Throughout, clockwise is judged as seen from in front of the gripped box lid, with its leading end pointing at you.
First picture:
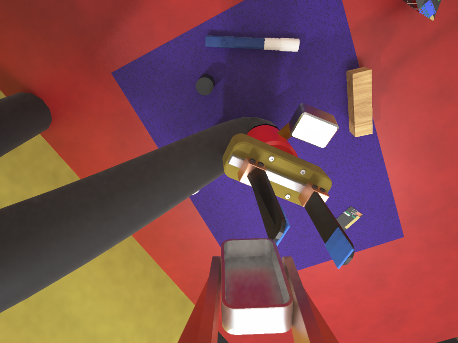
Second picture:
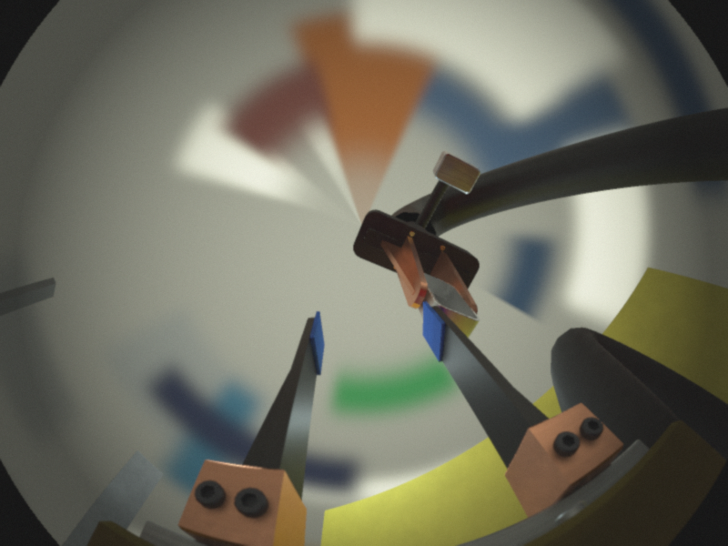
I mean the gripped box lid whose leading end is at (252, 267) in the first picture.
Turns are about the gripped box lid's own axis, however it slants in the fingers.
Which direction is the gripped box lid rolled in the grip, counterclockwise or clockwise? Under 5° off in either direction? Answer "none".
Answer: none
